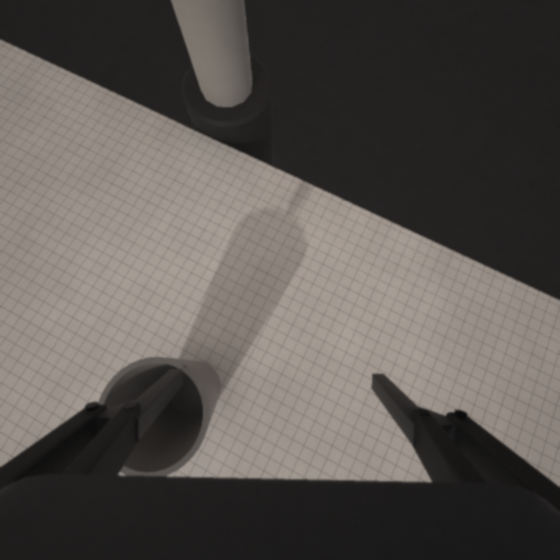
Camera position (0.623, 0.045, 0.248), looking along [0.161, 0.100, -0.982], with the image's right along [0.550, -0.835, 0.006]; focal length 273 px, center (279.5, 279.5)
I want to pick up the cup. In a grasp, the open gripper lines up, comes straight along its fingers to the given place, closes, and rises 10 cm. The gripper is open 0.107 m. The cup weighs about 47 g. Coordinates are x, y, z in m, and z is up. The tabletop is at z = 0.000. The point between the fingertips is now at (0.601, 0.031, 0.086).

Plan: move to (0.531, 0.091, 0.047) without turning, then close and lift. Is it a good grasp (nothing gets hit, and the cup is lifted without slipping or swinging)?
Yes
